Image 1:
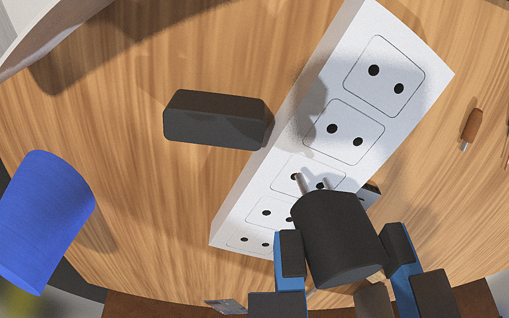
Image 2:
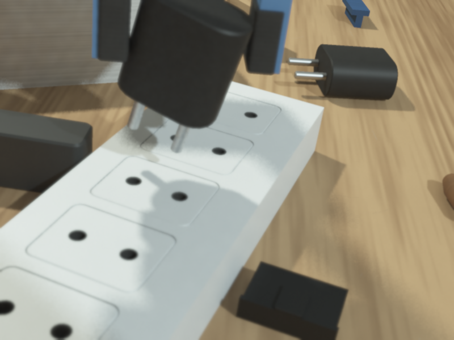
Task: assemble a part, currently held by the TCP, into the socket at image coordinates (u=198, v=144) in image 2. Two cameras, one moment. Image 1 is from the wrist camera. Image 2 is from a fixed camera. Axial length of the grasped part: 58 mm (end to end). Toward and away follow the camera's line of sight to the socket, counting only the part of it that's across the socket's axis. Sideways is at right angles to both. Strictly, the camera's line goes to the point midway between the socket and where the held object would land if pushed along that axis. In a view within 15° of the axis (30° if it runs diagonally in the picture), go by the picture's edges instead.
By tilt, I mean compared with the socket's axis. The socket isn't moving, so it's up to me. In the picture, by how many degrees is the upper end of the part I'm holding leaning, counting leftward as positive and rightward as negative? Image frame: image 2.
-12.3°
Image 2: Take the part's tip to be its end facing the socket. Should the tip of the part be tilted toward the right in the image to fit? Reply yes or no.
yes
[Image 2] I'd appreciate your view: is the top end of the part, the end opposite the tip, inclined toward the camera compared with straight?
Yes
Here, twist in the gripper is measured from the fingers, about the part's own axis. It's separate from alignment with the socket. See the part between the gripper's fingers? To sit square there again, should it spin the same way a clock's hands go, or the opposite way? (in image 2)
It should spin the opposite way to a clock's hands, by 24.8°.
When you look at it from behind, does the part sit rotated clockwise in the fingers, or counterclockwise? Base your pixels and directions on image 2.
clockwise
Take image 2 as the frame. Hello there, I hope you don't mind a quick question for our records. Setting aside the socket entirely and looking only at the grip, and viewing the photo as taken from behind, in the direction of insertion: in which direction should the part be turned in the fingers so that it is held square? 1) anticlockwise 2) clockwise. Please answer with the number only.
1
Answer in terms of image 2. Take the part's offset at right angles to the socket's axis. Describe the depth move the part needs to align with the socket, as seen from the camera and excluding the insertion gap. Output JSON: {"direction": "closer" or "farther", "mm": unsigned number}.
{"direction": "farther", "mm": 19.8}
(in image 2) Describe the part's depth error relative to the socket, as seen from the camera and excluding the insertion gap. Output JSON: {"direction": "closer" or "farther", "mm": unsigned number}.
{"direction": "closer", "mm": 19.8}
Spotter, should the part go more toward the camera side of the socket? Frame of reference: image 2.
No
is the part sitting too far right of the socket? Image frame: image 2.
no
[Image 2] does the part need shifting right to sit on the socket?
yes
